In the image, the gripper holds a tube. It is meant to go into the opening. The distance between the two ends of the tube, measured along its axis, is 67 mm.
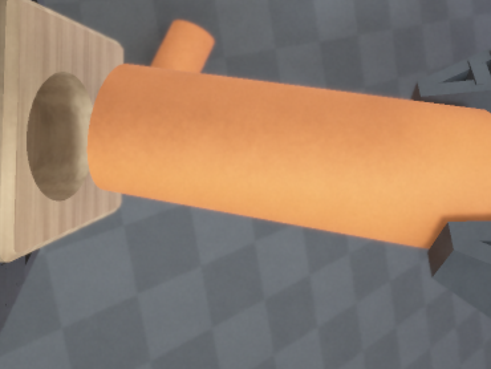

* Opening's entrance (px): (65, 135)
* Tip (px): (119, 126)
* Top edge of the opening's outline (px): (67, 72)
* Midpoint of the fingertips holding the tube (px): (423, 169)
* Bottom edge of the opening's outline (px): (64, 200)
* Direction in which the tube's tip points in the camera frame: [-0.98, -0.14, 0.16]
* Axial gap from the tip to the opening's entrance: 10.8 mm
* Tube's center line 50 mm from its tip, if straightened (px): (375, 126)
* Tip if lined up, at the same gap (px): (116, 135)
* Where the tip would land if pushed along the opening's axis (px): (69, 126)

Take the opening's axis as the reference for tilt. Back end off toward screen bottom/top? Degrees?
Toward screen bottom, 8°

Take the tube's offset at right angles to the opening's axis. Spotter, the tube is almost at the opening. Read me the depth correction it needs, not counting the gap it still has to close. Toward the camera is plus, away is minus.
+1.4 mm

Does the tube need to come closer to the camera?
Yes.
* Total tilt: 8°
